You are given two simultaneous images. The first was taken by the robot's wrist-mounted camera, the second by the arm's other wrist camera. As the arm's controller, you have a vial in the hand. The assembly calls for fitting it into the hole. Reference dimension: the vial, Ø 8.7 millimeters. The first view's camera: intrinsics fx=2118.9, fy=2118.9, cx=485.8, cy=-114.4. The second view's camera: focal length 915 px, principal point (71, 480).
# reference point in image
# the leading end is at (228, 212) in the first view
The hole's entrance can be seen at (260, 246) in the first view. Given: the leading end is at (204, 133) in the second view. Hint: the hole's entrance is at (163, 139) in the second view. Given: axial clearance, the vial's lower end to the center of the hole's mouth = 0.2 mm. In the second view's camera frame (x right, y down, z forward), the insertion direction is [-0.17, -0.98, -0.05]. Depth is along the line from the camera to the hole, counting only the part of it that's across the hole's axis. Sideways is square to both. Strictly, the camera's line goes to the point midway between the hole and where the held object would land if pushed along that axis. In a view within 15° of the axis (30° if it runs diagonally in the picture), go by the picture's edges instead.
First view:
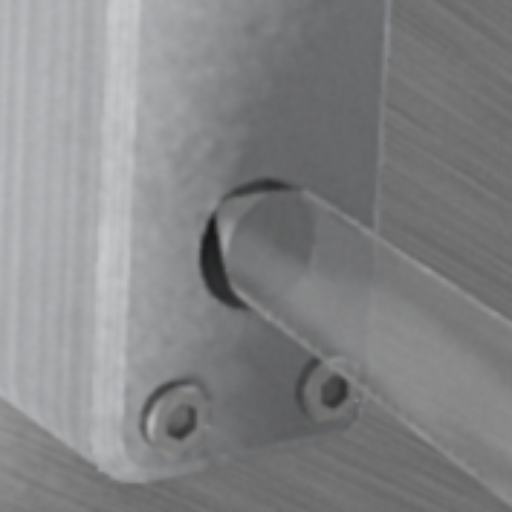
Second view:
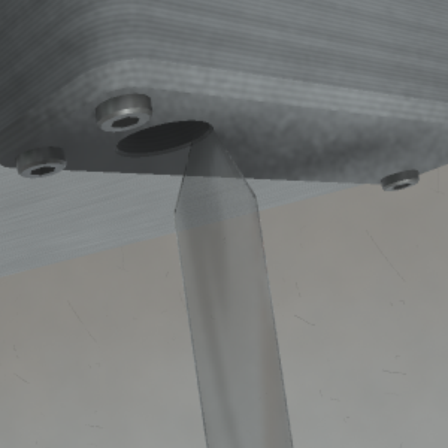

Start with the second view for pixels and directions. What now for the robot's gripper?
Swing the vial's tail end 5 degrees away from the viewer, pivoting on its leading end. Move the vial 4.2 mm to the left. Then push it straight in.
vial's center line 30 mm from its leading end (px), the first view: (457, 373)
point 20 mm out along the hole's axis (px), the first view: (418, 324)
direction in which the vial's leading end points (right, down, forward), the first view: [-0.56, -0.20, 0.80]
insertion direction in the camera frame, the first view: [-0.61, -0.12, 0.79]
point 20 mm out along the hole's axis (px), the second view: (195, 329)
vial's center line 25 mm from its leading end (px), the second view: (238, 370)
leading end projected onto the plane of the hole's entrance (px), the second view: (203, 131)
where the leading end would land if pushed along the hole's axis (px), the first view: (227, 211)
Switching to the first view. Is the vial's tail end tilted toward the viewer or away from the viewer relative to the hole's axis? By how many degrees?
0 degrees
